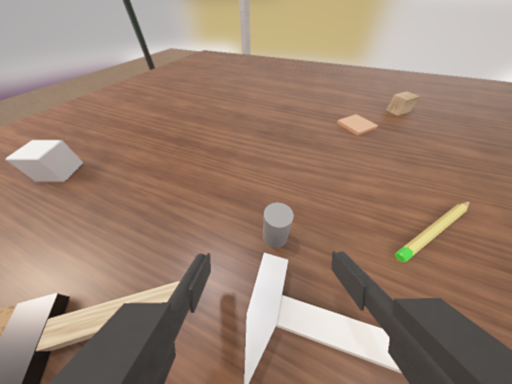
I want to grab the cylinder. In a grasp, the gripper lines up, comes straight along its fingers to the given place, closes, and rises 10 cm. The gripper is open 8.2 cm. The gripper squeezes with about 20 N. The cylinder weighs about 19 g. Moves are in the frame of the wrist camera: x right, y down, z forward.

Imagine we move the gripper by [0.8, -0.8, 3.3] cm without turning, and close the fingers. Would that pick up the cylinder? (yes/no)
no

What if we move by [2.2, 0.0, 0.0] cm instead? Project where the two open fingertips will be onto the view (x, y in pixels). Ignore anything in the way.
[243, 261] and [364, 260]

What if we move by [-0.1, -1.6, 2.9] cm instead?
[218, 229] and [316, 227]
